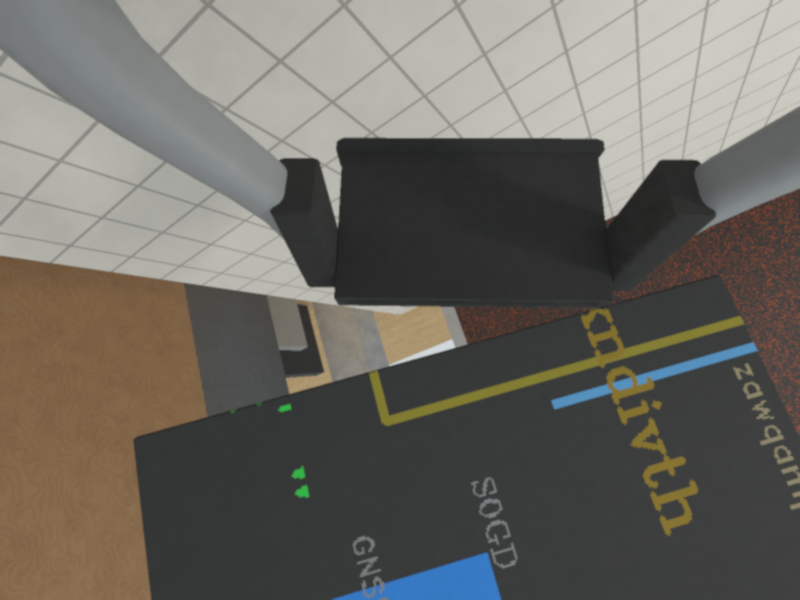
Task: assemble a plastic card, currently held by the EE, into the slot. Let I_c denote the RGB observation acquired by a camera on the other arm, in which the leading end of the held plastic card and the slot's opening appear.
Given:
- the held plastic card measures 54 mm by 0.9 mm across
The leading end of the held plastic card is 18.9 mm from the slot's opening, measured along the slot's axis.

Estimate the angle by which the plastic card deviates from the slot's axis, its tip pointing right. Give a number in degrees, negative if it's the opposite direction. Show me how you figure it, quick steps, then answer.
Tip at [435, 353]
10 mm back along its center line: [469, 468]
If it were straight, that would be at [435, 472]
The difference has a component of 33.9 px right
At about 12.03 px/mm, that's 33.9 / 12.03 = 2.8 mm
Its back end leans asin(2.8 / 10) = 16° that way, so its tip points left
Answer: -16

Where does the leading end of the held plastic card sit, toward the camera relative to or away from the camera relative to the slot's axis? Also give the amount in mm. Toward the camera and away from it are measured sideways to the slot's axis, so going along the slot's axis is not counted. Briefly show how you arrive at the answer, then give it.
Tip at [435, 353], slot at [470, 303]
Gap along the axis ≈ 18.9 mm
Pushed straight in, it lands at [435, 164]
Its miss has a component of 119.1 px toward the camera
Scale that way ≈ 2.07 px/mm
Offset = 119.1 / 2.07 = 57.5 mm
Answer: 57.5 mm toward

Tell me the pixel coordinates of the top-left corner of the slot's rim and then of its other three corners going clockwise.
[346, 300], [597, 303], [593, 306], [348, 303]

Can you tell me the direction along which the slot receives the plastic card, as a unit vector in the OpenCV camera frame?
[0.02, -0.97, 0.25]

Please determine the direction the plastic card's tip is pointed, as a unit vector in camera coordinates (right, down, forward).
[-0.27, -0.93, 0.25]
